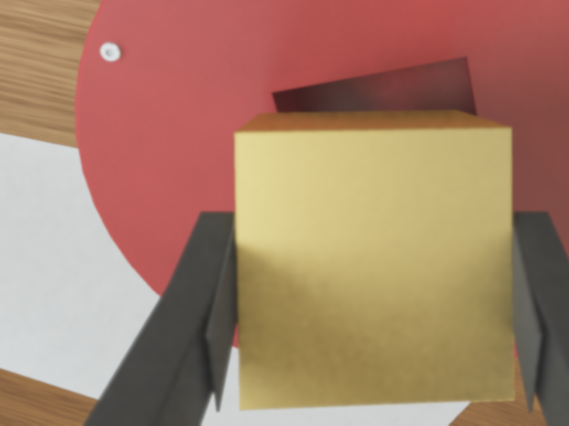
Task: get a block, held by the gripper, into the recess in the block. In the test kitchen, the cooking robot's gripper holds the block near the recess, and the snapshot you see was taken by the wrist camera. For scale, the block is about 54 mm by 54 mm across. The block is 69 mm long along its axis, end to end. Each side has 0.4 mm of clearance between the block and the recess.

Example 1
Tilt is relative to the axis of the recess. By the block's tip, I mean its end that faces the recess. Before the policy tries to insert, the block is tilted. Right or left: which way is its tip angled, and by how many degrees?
Left, 3.8 degrees
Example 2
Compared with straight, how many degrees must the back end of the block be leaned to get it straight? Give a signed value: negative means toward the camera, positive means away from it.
+25.7°
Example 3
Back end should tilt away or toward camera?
away
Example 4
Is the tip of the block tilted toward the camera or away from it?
away
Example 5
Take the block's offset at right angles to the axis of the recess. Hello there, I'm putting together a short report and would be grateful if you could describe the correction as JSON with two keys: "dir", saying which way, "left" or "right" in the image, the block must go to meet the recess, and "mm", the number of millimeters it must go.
{"dir": "right", "mm": 7.7}
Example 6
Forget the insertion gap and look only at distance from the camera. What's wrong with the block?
Too far from the camera.
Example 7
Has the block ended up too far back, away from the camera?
Yes
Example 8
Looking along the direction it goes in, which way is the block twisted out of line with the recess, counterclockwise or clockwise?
It's twisted 11.8° clockwise out of line.
